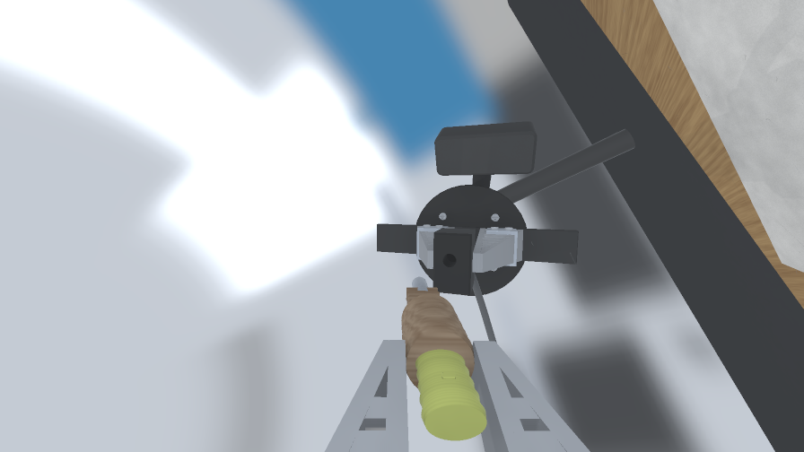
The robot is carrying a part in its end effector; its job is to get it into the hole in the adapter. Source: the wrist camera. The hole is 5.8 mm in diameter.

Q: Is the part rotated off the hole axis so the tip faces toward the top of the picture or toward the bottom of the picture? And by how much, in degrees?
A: 1 degree up
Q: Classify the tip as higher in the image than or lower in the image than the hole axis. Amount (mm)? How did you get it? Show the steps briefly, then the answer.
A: Tip at (419, 283), hole at (449, 260)
Gap along the axis ≈ 21.2 mm
Pushed straight in, it lands at (431, 270)
Its miss has a component of 11.2 px toward the bottom of the picture
Scale that way ≈ 2.28 px/mm
Offset = 11.2 / 2.28 = 4.9 mm
Final answer: 4.9 mm lower
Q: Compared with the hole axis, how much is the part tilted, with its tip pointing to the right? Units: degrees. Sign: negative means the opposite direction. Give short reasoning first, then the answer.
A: Tip at (419, 283)
50 mm back along its center line: (439, 360)
If it were straight, that would be at (358, 350)
The difference has a component of 77.7 px to the right
At about 4.8 px/mm, that's 77.7 / 4.8 = 16.2 mm
Its back end leans asin(16.2 / 50) = 19° that way, so its tip points to the left
Final answer: -19
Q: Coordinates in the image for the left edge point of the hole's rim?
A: (442, 260)
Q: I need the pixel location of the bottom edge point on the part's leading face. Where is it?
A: (419, 290)
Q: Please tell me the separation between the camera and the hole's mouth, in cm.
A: 12.7 cm
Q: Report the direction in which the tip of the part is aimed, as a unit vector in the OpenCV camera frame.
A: [-0.02, -0.10, 0.99]
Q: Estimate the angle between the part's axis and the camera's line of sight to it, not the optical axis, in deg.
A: 18
